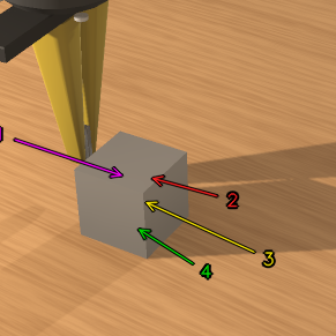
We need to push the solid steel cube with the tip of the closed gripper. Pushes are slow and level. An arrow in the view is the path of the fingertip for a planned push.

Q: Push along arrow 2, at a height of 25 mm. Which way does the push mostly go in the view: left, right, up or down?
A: left

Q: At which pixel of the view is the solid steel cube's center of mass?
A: (133, 193)

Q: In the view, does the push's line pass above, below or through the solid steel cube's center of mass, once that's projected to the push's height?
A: Through it

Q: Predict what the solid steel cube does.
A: It slides along with almost no turn.
